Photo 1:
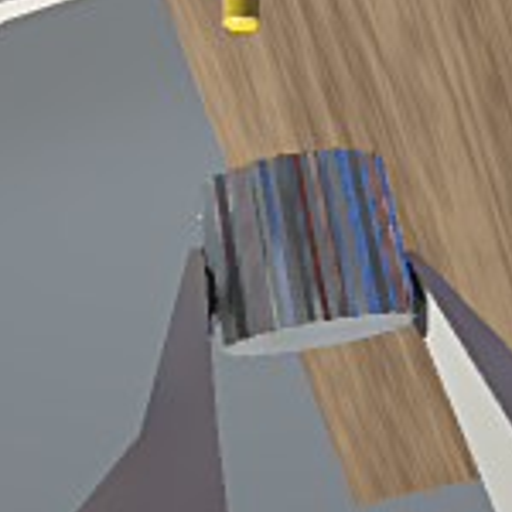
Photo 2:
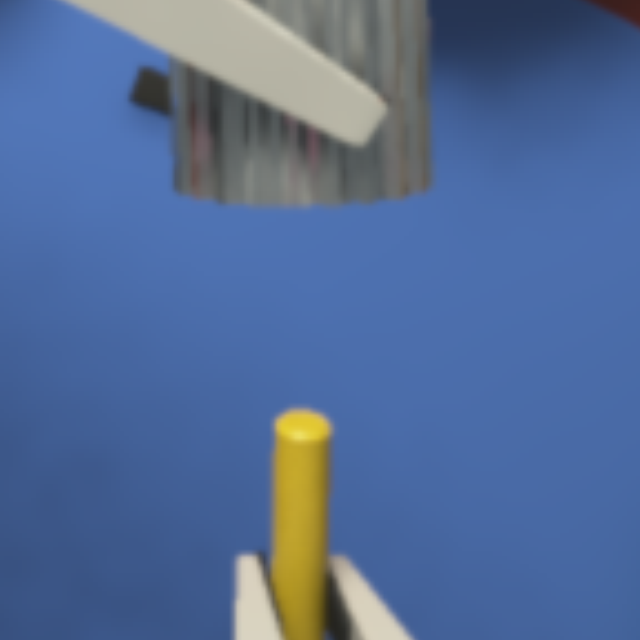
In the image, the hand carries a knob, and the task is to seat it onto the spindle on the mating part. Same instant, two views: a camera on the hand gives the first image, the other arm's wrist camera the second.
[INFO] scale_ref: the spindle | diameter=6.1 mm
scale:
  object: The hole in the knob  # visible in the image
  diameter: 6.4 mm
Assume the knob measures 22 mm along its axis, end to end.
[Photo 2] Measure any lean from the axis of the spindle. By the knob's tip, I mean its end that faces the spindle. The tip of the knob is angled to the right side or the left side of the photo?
It is angled to the right side.
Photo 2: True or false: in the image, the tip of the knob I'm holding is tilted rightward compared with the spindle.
True
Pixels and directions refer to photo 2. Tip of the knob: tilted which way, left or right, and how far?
3.5° to the right
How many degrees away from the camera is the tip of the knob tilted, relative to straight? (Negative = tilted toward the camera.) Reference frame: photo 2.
-8.9°
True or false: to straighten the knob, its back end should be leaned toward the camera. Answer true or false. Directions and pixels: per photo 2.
true
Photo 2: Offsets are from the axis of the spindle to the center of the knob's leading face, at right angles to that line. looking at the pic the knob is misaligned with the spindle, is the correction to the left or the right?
to the right
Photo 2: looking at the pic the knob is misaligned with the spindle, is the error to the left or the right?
to the left
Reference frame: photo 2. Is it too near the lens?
No
